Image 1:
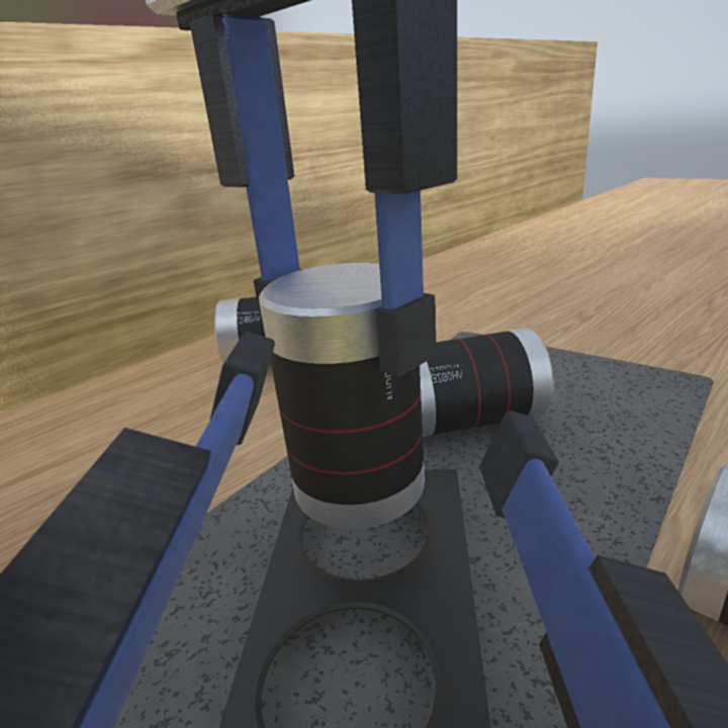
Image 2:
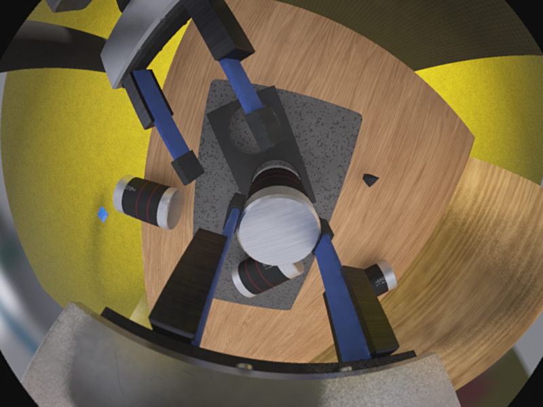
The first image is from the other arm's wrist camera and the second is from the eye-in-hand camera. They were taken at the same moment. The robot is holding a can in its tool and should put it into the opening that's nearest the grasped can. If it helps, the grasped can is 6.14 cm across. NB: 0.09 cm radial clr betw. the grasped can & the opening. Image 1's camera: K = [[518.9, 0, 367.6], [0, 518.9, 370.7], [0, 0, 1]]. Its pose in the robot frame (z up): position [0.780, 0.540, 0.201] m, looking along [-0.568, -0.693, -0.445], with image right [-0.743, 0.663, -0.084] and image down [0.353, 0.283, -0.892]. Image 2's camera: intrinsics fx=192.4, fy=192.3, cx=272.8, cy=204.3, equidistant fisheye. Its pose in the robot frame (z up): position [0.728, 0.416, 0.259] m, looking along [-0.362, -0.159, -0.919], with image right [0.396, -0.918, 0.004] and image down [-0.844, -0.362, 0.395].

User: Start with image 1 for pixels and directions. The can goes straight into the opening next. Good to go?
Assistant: Yes. It's lined up and straight, so push it straight in.
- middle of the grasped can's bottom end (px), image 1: (359, 485)
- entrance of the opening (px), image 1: (364, 526)
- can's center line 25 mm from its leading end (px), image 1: (354, 441)
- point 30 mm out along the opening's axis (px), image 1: (358, 478)
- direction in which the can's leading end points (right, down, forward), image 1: [0.08, 0.89, 0.45]
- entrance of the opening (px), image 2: (276, 183)
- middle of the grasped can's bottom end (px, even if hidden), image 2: (276, 190)
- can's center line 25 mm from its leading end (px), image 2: (277, 197)
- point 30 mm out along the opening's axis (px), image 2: (276, 191)
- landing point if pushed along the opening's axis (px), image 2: (276, 183)
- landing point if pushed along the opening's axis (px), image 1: (364, 526)
